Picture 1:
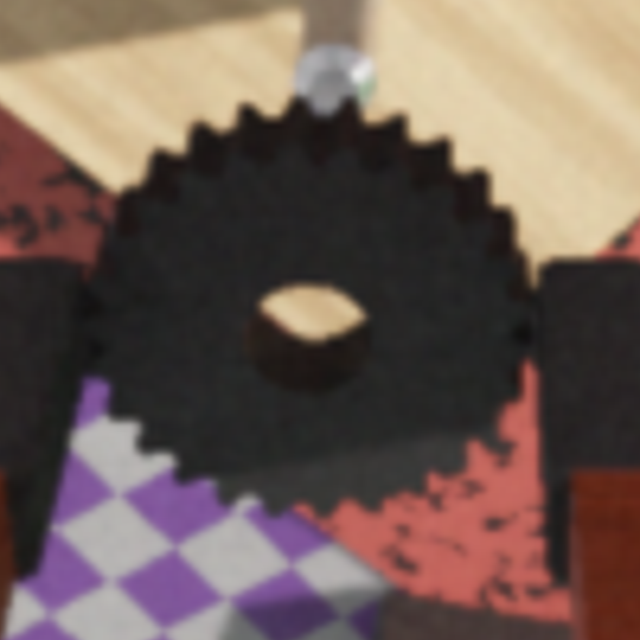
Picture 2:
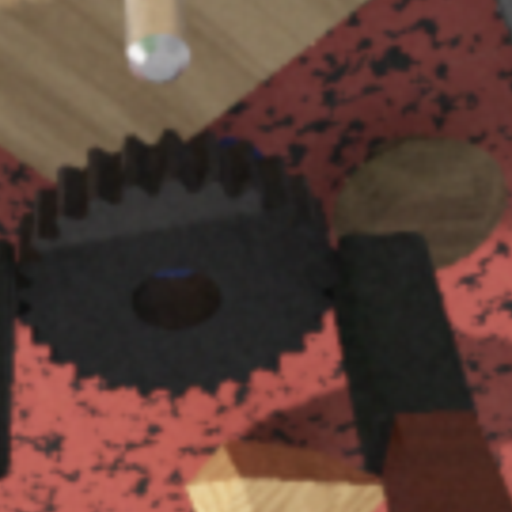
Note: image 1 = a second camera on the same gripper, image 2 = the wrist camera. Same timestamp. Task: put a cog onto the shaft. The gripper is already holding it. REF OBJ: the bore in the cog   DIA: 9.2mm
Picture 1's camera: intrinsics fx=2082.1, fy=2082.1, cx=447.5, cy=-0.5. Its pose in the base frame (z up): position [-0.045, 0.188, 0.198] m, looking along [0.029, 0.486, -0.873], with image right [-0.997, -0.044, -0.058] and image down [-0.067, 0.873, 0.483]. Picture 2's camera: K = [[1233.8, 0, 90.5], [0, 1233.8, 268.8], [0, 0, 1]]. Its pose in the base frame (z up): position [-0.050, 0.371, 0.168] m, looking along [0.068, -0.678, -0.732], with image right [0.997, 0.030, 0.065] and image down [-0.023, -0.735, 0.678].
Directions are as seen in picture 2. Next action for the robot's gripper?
It's lined up and straight, so slide it straight on.
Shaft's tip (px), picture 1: (333, 91)
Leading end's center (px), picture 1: (314, 284)
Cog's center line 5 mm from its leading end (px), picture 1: (310, 322)
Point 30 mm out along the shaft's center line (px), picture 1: (314, 274)
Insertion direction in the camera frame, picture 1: [0.00, -0.43, 0.90]
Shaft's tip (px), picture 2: (159, 66)
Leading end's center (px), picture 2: (172, 248)
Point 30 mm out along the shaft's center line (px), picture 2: (172, 236)
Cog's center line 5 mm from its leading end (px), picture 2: (174, 282)
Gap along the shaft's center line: 0.032 m
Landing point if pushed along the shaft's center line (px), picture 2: (158, 67)
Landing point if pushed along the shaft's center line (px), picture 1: (334, 89)
